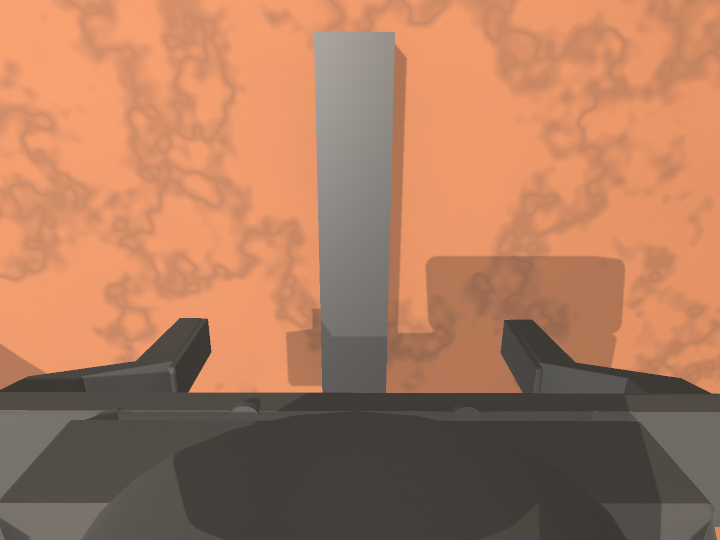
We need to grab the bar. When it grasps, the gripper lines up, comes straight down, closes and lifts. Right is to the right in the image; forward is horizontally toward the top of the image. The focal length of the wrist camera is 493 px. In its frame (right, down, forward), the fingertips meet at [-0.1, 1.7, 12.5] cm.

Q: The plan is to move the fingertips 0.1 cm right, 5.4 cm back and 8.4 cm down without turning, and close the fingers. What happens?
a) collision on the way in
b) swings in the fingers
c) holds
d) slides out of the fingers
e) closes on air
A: c

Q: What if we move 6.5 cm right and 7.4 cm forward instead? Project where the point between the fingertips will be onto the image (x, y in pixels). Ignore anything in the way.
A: [672, 8]

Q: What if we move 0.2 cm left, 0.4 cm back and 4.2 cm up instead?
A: [343, 464]

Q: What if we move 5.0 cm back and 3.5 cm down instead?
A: [356, 417]

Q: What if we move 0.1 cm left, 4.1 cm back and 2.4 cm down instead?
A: [352, 416]

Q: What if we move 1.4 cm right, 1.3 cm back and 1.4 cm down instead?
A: [406, 355]

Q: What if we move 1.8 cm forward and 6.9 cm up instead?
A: [354, 473]
